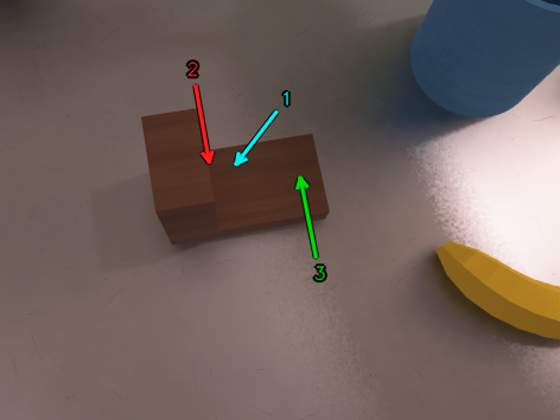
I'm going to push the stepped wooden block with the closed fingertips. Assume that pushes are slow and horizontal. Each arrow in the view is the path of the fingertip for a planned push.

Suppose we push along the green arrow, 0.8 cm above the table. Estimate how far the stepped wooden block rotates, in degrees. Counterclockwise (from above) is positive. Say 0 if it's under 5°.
27
